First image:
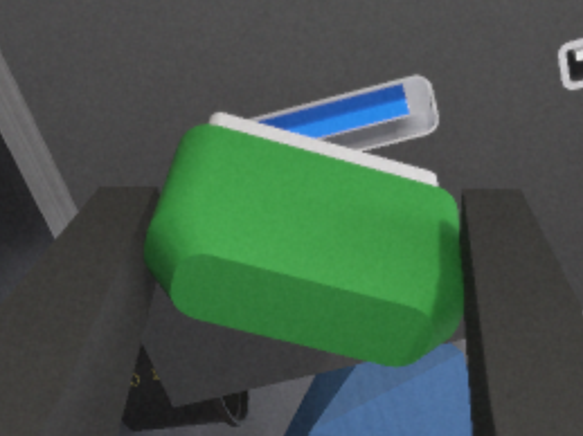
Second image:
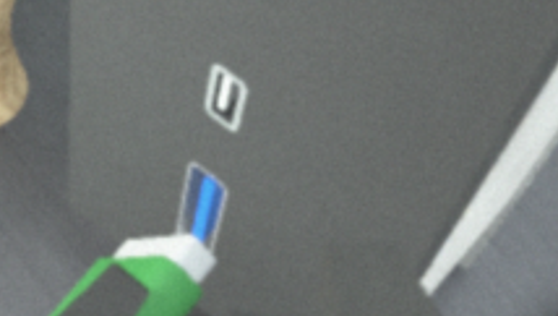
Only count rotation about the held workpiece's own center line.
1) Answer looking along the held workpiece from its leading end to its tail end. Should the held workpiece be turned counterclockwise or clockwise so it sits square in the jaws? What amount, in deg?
clockwise, 18 degrees

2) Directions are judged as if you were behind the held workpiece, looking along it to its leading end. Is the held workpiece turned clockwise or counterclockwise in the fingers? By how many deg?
clockwise, 18 degrees

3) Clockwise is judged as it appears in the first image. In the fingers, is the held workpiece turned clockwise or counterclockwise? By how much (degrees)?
clockwise, 18 degrees
